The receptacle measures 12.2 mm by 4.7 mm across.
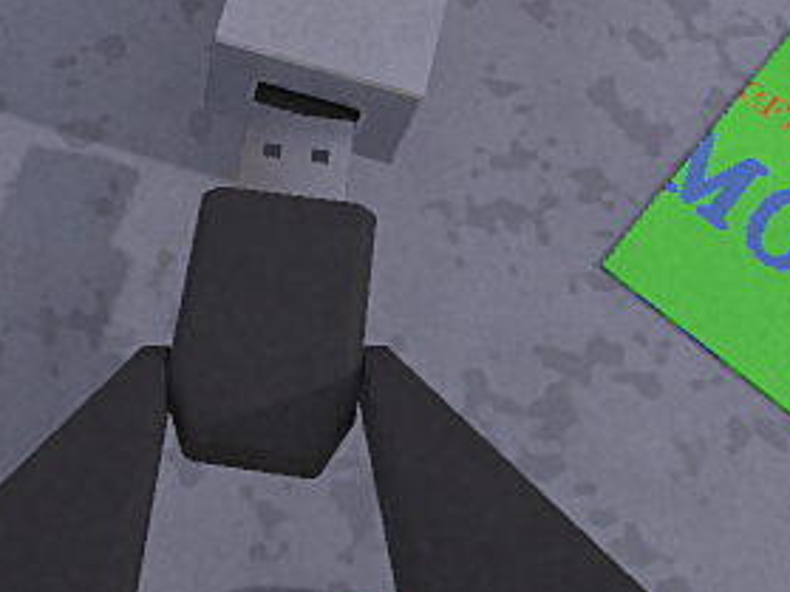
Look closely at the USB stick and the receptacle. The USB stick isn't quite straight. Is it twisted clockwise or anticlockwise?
anticlockwise
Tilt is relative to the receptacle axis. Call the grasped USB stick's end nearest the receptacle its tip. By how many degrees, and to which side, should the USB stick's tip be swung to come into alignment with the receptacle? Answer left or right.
6 degrees, right
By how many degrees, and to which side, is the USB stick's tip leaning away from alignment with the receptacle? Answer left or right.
6 degrees, left
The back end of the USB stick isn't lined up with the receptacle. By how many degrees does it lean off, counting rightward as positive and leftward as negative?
+6°
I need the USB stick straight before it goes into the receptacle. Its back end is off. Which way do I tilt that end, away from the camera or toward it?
Away from the camera.
